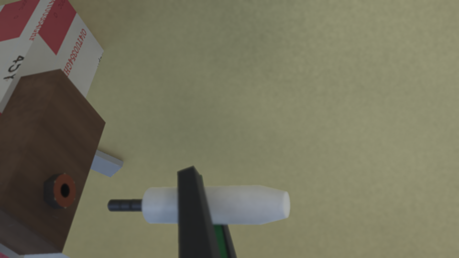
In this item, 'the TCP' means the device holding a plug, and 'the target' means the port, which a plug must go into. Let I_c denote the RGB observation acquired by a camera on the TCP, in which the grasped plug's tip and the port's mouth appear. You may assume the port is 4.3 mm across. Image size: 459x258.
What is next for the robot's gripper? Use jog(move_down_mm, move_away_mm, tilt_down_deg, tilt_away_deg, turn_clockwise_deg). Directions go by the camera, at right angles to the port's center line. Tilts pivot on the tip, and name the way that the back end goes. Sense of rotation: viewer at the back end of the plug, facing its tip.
jog(-5.6, -1.9, -4, 3, 0)

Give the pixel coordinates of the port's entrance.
[65, 190]

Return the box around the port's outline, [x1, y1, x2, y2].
[60, 183, 69, 197]

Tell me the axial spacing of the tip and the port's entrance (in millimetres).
13.9 mm

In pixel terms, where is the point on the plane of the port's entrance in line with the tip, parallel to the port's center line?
[70, 208]
